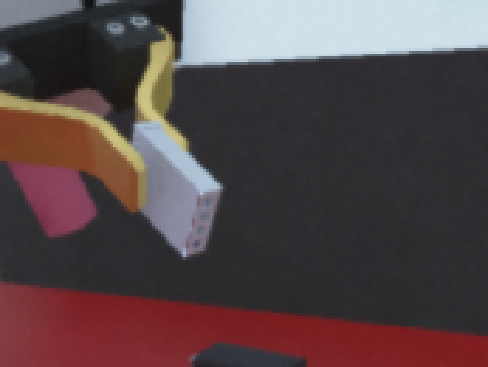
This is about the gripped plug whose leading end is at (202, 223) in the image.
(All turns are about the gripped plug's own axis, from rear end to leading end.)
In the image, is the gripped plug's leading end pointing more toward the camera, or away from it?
toward

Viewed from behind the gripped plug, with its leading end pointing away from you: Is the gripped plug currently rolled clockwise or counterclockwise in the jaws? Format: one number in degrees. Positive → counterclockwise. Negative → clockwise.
11.1

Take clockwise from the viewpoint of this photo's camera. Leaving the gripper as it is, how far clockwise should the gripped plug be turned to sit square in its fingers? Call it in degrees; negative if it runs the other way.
-11.1
